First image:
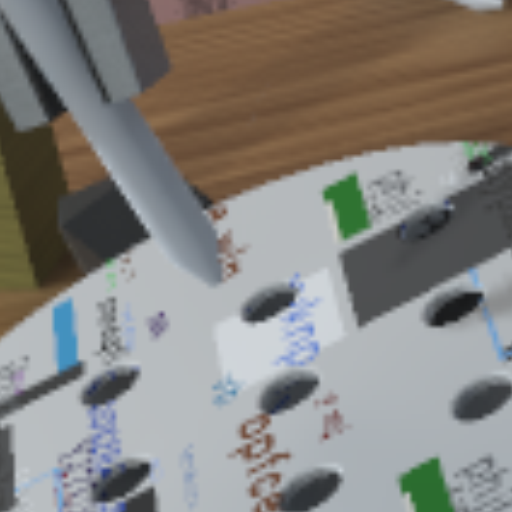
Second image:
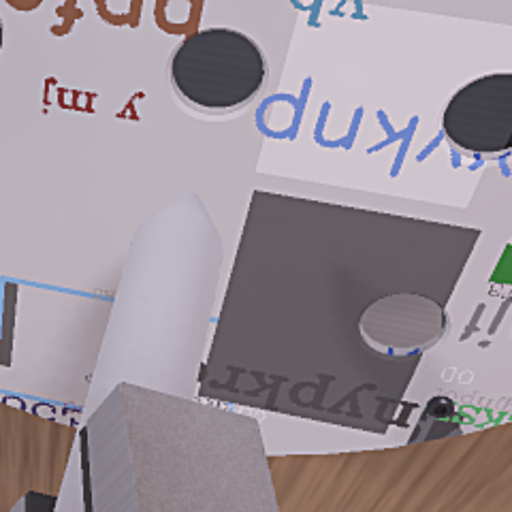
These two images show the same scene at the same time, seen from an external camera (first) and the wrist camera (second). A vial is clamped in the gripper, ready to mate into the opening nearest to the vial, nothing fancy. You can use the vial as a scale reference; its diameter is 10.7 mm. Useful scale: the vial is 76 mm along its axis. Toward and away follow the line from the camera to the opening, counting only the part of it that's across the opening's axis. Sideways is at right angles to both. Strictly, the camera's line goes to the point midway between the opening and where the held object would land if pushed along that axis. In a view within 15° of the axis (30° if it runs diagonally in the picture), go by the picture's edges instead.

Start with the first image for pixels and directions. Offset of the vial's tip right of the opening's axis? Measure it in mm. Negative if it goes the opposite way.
-0.3
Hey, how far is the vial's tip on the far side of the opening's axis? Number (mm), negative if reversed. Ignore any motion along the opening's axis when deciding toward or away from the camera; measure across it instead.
0.5
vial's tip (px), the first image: [216, 282]
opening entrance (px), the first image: [288, 389]
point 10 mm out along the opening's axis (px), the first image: [264, 353]
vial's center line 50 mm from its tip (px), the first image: [85, 82]
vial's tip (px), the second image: [188, 199]
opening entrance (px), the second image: [215, 76]
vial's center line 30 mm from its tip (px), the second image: [147, 367]
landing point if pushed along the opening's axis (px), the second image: [219, 74]
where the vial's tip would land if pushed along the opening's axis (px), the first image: [286, 389]
